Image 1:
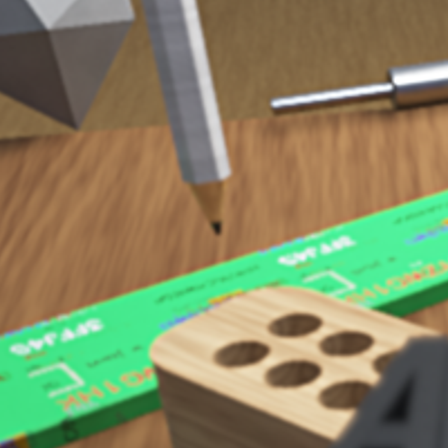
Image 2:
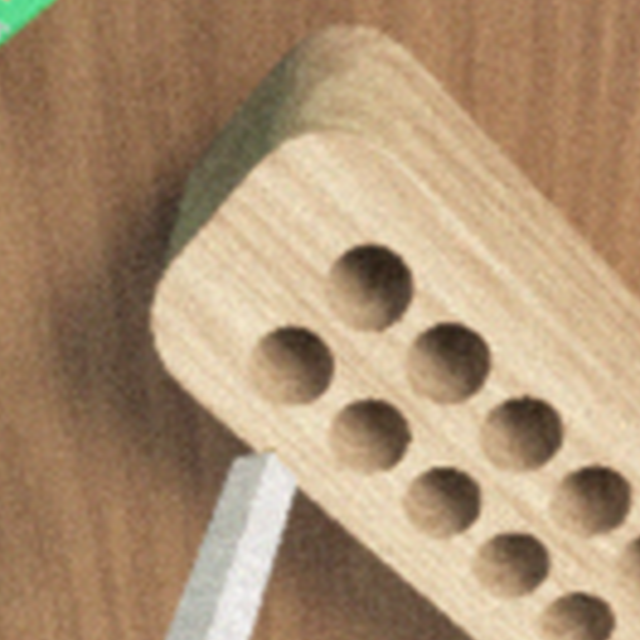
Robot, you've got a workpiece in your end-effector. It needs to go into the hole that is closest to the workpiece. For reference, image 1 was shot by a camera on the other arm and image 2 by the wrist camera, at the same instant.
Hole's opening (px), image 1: (241, 354)
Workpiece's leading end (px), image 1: (218, 234)
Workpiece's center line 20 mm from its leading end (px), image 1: (196, 131)
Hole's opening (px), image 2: (291, 367)
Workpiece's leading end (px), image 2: (273, 450)
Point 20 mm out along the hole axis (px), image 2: (279, 445)
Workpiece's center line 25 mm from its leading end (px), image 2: (243, 535)
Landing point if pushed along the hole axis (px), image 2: (289, 350)
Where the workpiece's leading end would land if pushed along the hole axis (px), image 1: (241, 348)
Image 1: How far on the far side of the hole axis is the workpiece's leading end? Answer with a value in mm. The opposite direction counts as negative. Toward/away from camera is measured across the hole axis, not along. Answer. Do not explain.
2.5
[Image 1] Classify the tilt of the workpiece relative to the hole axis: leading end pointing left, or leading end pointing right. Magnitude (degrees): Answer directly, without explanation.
1° right
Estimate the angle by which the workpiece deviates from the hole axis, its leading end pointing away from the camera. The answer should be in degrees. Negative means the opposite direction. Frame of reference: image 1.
-9
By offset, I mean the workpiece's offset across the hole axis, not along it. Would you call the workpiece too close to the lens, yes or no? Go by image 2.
Yes
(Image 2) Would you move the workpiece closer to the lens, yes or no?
No
